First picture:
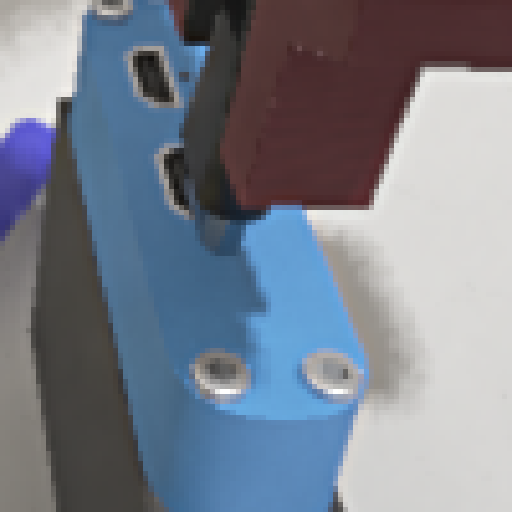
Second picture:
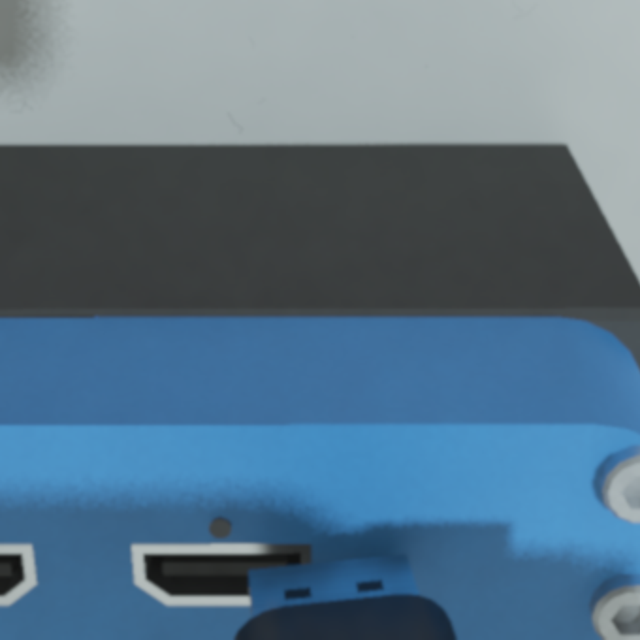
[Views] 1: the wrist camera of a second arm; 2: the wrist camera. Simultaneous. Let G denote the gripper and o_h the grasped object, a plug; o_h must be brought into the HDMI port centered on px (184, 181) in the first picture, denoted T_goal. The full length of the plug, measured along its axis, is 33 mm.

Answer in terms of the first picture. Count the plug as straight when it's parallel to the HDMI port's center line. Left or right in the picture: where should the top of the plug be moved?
Left

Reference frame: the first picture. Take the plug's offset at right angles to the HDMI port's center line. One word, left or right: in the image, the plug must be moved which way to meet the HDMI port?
left

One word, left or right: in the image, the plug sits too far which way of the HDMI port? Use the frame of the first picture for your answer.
right

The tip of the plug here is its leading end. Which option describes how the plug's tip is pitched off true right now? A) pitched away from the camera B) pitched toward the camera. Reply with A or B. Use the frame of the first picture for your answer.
A

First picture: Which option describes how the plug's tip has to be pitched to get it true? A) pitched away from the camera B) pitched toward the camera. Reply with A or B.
B

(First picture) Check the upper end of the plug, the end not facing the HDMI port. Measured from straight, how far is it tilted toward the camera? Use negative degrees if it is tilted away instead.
8°

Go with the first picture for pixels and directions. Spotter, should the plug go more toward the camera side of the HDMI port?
No
